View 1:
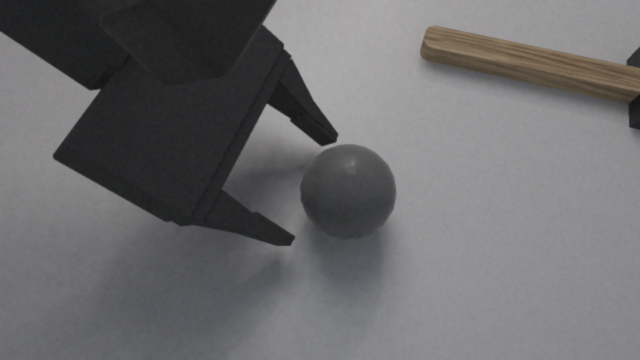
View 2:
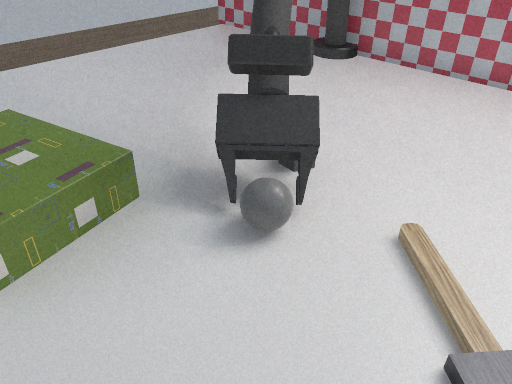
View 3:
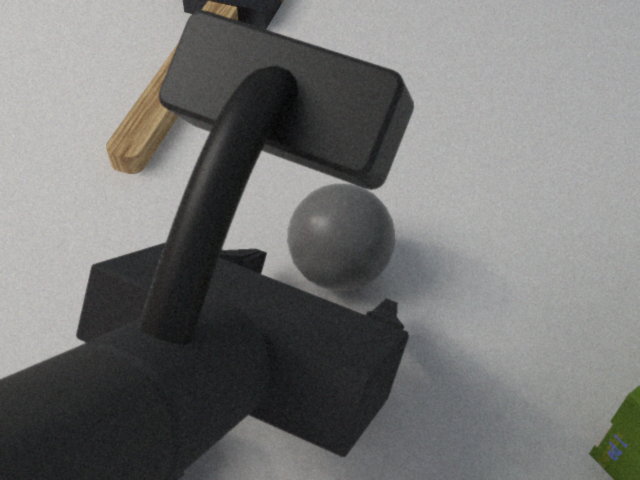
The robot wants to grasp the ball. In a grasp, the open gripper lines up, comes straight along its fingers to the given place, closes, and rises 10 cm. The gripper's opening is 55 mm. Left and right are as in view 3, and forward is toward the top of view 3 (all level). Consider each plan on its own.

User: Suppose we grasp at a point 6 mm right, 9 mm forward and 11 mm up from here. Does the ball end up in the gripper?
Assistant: Yes

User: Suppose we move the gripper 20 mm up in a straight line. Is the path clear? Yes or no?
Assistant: Yes

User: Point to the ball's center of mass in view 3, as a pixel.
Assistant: (341, 237)
